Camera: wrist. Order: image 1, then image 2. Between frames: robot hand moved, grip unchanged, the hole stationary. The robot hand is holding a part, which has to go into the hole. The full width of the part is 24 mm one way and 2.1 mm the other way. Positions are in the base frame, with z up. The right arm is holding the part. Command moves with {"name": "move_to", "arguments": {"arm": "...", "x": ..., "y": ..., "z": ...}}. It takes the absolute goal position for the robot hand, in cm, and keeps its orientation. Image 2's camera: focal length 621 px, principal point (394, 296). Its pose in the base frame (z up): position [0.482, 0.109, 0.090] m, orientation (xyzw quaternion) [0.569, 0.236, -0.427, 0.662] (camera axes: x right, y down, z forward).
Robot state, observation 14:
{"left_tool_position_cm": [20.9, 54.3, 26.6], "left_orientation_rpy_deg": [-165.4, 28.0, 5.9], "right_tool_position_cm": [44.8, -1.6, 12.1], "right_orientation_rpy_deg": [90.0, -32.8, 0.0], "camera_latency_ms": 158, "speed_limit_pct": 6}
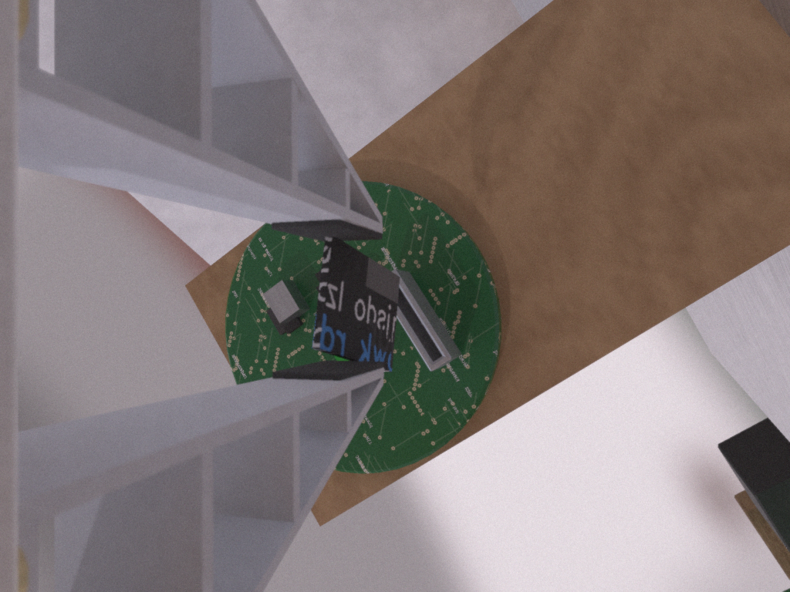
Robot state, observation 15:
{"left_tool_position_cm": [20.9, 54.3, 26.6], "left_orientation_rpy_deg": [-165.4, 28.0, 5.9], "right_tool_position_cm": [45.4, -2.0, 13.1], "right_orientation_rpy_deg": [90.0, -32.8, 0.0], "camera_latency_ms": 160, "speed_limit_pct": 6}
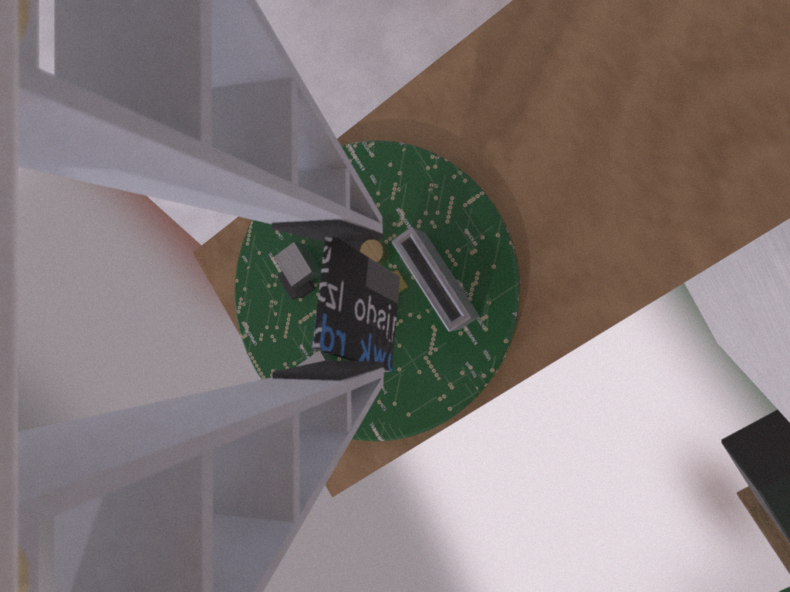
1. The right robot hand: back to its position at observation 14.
{"name": "move_to", "arguments": {"arm": "right", "x": 44.8, "y": -1.6, "z": 12.1}}
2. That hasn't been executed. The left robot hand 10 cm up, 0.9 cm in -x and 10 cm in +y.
{"name": "move_to", "arguments": {"arm": "left", "x": 20.0, "y": 64.3, "z": 36.6}}
